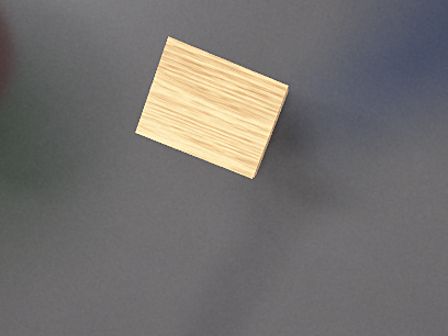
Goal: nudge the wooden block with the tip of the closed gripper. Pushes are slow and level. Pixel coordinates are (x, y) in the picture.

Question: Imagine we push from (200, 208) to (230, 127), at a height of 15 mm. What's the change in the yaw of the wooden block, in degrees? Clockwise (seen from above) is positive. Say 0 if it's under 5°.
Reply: -27

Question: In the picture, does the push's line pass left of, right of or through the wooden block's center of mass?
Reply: Right of it

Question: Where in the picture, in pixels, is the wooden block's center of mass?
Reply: (215, 110)

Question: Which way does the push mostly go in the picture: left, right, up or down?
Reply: up
